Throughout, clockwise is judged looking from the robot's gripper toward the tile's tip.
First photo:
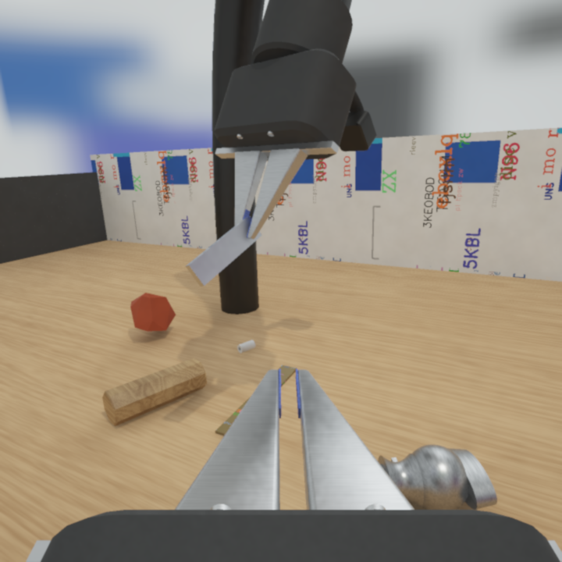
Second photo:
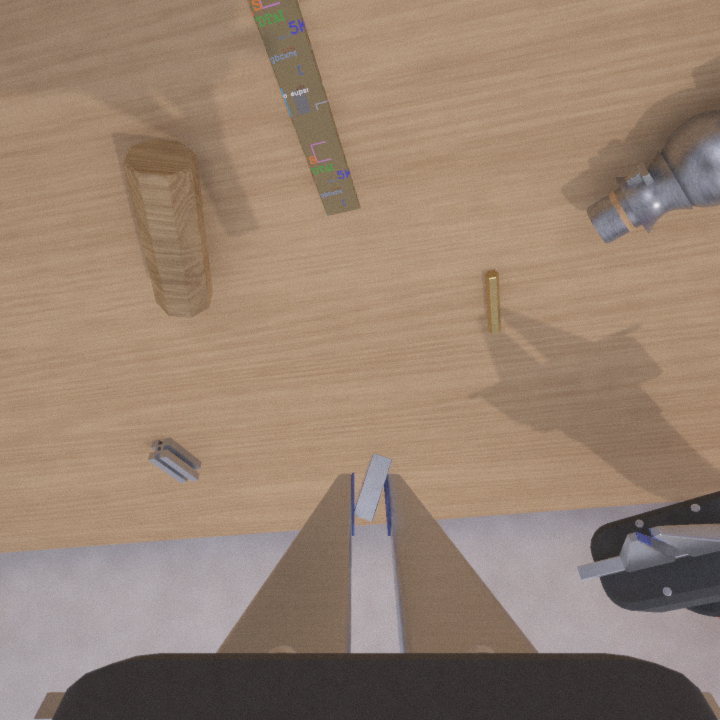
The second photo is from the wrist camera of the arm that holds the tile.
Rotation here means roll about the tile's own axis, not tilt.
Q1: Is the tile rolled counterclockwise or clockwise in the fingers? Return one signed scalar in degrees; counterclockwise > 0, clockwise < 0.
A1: -18.8
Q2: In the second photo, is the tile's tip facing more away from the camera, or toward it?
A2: away
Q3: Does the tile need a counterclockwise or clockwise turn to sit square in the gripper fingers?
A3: counterclockwise
